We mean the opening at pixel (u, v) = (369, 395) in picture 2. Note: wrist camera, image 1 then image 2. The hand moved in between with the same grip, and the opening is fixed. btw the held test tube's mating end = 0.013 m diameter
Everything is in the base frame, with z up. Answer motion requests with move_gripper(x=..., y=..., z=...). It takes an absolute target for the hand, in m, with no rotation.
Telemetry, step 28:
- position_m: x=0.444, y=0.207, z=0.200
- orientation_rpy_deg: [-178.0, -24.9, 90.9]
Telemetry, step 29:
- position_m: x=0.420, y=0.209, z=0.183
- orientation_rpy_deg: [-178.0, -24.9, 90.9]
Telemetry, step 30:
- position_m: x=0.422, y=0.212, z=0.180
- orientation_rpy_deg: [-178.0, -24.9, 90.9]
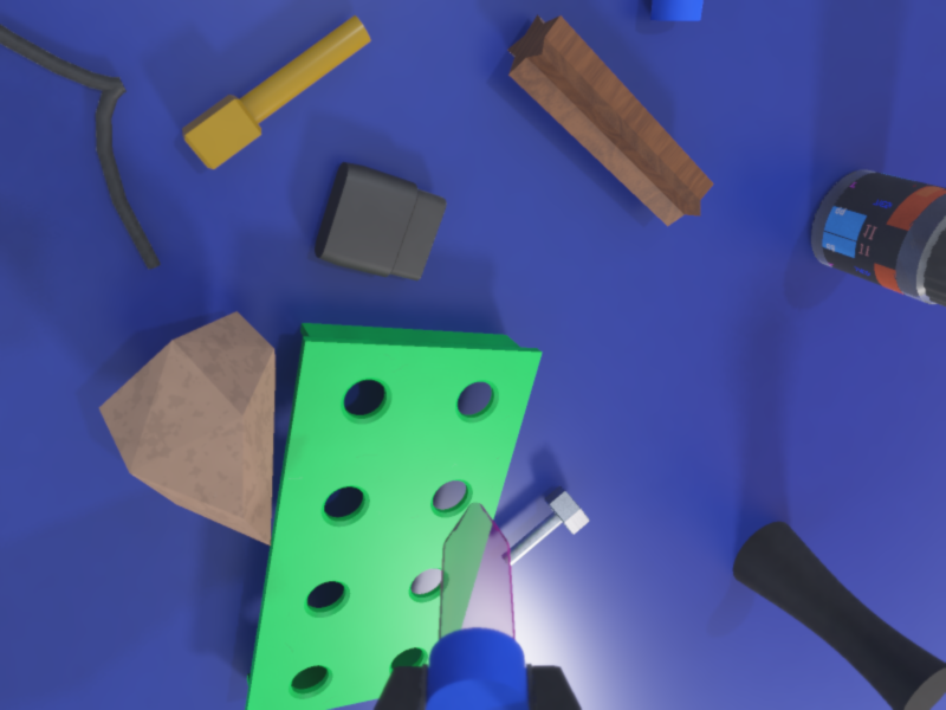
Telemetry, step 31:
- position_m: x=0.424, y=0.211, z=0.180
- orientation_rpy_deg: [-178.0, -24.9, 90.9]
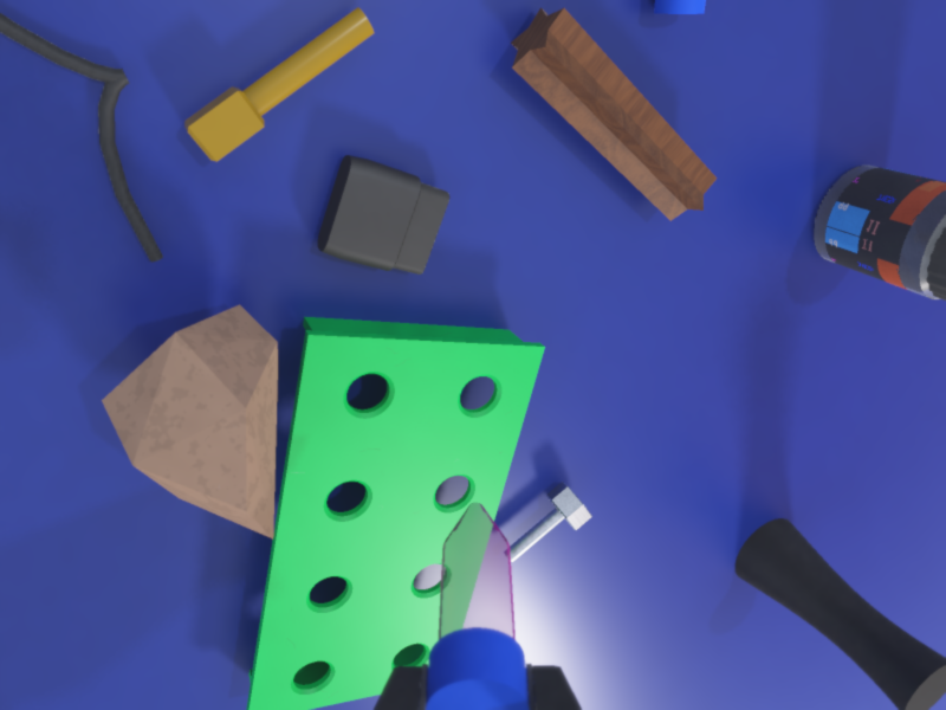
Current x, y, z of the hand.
x=0.424, y=0.211, z=0.180

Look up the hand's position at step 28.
x=0.444, y=0.207, z=0.200

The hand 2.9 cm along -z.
move_gripper(x=0.424, y=0.211, z=0.151)

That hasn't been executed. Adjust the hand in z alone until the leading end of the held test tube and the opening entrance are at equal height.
move_gripper(x=0.424, y=0.211, z=0.097)

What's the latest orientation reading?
[-178.0, -24.9, 90.9]
